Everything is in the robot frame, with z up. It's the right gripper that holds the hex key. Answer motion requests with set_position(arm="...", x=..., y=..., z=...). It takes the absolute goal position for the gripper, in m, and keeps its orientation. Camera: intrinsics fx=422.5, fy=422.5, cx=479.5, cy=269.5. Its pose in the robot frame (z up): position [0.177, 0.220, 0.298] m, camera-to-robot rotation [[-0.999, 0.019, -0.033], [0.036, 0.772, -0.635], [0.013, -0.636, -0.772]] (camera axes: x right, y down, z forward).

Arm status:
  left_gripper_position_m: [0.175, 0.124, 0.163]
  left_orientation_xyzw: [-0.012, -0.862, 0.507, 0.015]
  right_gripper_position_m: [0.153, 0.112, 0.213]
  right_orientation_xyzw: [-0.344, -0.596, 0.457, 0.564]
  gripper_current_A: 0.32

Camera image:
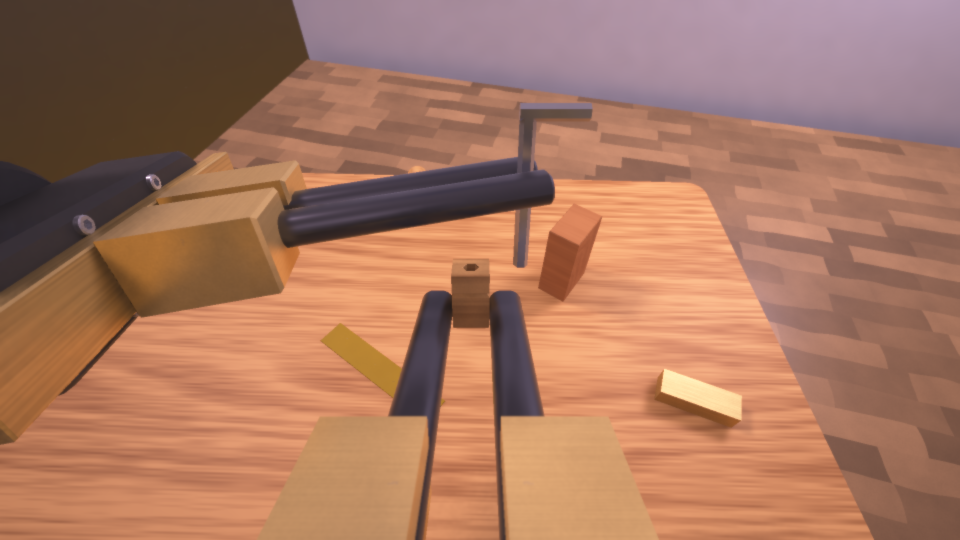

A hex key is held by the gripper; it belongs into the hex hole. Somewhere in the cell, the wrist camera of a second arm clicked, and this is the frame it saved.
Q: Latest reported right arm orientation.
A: [-0.344, -0.596, 0.457, 0.564]
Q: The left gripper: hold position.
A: set_position(arm="left", x=0.175, y=0.124, z=0.163)
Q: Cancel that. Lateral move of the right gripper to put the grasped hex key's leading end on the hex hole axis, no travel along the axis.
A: set_position(arm="right", x=0.171, y=0.110, z=0.212)
